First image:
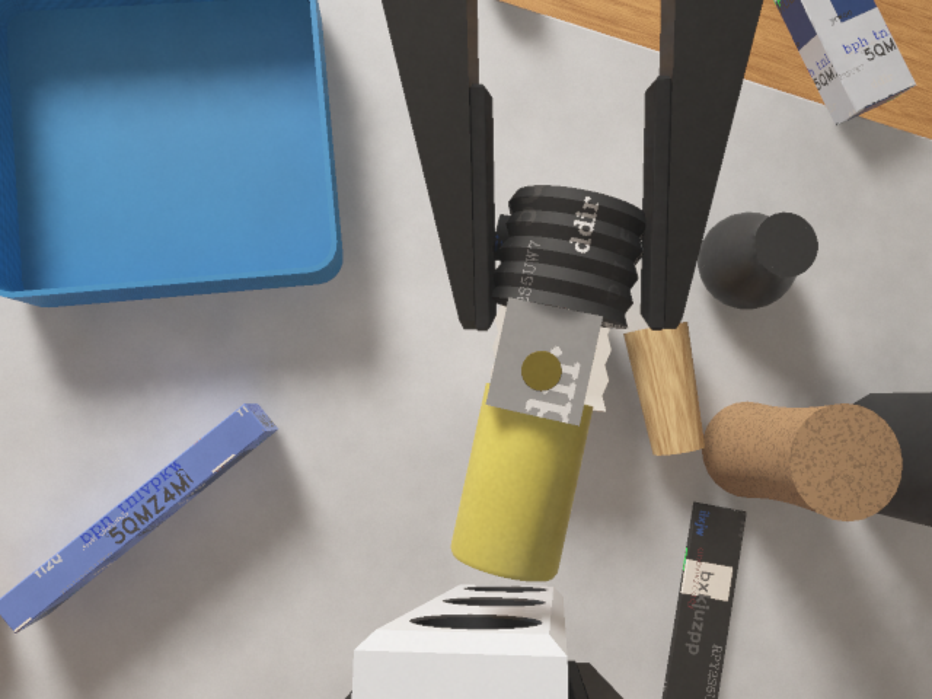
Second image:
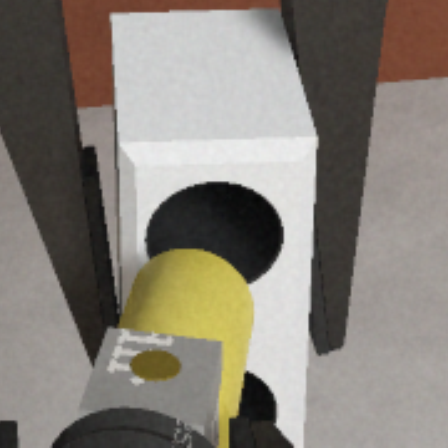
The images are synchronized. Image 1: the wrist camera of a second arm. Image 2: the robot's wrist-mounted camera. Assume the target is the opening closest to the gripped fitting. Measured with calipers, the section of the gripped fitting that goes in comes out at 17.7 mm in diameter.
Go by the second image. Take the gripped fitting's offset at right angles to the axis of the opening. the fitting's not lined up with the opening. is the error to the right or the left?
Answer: to the left
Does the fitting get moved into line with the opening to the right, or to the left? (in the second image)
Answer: right
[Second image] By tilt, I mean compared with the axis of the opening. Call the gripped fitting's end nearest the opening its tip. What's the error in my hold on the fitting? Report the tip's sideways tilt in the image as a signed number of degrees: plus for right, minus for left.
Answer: 11.7°
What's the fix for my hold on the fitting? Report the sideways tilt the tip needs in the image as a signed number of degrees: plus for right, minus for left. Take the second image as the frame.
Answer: -11.7°
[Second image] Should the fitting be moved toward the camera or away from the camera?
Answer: toward the camera
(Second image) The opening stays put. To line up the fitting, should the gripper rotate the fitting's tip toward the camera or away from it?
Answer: Rotate the tip 12.3° toward the camera.
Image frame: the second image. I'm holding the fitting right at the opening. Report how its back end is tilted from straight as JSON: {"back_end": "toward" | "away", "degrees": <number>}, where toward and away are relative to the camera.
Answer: {"back_end": "toward", "degrees": 12.3}
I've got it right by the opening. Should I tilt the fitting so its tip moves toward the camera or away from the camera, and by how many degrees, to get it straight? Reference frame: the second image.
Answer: Tip toward the camera, 12.3°
